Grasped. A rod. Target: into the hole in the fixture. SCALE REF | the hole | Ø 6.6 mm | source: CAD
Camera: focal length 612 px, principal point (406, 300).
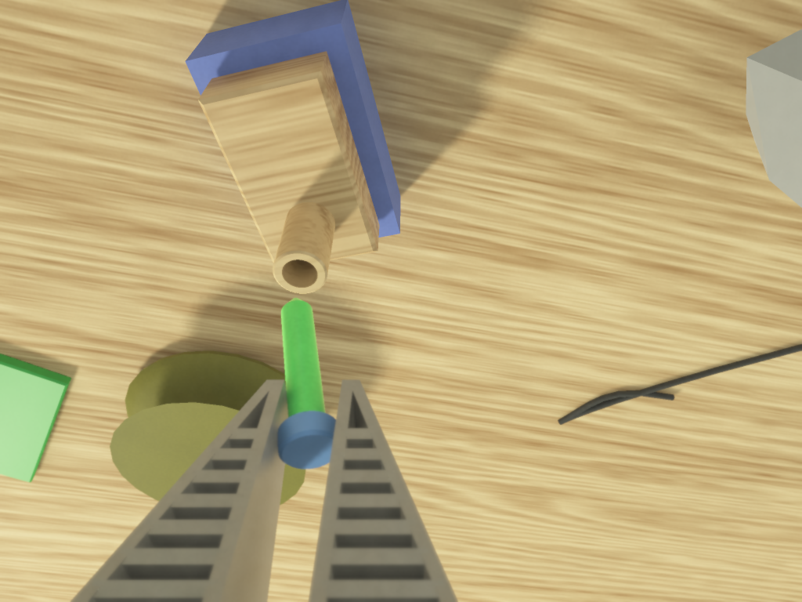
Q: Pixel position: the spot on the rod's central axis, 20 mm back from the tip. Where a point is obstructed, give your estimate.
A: (303, 383)
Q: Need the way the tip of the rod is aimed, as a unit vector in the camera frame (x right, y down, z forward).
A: [-0.20, -0.65, 0.74]
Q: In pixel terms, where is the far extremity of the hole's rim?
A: (297, 287)
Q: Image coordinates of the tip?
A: (295, 300)
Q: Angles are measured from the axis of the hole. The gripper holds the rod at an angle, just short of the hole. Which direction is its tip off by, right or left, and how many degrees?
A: Left, 11 degrees
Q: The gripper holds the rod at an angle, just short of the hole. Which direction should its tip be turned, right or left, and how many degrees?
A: Right, 11 degrees
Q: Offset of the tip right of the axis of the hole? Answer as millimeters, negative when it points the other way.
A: 0.2
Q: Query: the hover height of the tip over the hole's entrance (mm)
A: 6.3
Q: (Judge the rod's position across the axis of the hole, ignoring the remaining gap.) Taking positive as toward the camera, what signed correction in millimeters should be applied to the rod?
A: +1.0 mm
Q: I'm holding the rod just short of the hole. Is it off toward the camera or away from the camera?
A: It's off away from the camera.
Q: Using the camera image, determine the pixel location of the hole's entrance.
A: (299, 273)
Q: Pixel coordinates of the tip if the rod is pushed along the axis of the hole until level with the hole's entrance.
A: (300, 278)
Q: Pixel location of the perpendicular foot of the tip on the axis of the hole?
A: (295, 295)
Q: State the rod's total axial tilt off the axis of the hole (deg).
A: 11
